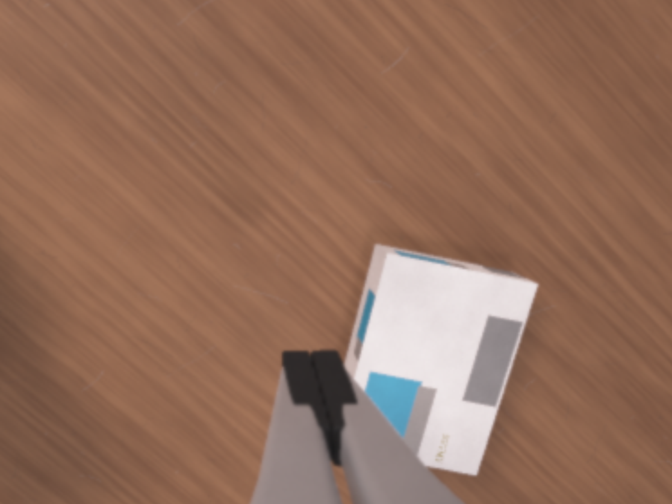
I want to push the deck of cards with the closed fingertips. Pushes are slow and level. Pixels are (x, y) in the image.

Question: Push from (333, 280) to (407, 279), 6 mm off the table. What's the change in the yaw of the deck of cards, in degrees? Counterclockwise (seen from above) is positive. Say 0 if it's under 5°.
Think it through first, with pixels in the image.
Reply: In the image, it goes mostly right.
The center of mass is at (425, 359). Projected to the push's height, it's at (422, 355).
The push's line passes above the center of mass.
Pushing right, above the center of mass, turns it clockwise.
Answer: -23
